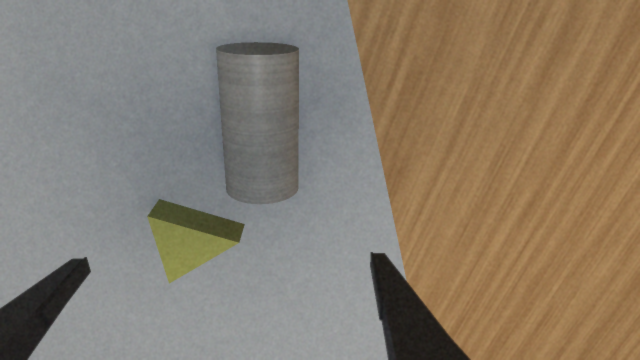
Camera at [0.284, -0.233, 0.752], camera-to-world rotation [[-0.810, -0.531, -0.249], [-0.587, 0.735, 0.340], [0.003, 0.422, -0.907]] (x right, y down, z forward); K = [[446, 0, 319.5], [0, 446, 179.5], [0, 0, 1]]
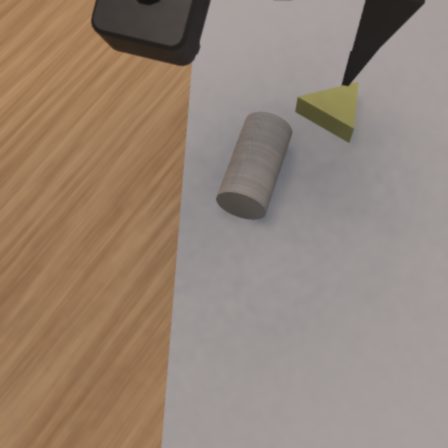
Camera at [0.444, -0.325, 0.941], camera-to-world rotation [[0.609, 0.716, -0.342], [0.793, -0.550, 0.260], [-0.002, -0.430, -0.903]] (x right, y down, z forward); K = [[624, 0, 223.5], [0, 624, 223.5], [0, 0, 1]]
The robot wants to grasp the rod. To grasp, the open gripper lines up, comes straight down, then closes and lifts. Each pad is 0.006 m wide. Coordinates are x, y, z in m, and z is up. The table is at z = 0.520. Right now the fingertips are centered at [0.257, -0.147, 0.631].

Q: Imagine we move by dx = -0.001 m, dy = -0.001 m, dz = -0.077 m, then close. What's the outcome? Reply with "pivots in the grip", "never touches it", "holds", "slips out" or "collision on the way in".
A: slips out

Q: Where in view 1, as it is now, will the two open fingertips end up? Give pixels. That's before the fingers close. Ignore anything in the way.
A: [166, 169] and [357, 165]

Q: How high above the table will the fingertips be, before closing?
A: 0.034 m
